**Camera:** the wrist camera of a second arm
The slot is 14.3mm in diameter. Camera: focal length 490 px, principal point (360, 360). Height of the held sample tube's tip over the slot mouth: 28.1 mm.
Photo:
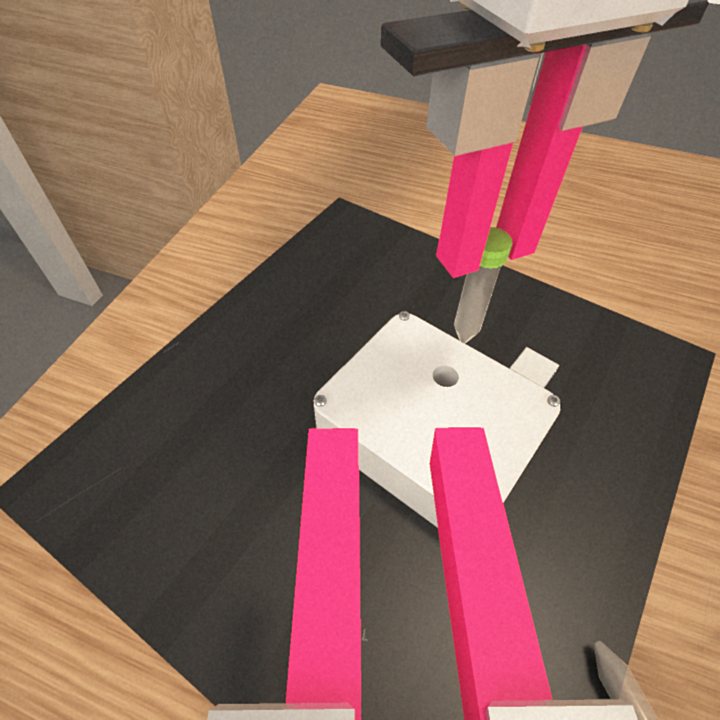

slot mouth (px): (445, 376)
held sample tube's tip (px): (463, 340)
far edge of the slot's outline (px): (448, 366)
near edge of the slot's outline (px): (442, 386)
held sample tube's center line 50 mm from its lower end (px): (484, 264)
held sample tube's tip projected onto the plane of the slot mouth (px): (453, 373)
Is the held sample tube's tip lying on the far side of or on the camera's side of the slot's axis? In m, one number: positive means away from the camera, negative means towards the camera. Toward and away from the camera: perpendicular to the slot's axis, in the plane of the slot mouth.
0.003
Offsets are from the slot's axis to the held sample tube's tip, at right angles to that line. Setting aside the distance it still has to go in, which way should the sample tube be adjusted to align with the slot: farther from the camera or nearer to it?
Nearer
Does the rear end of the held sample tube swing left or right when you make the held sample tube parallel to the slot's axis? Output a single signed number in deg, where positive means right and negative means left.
0.0
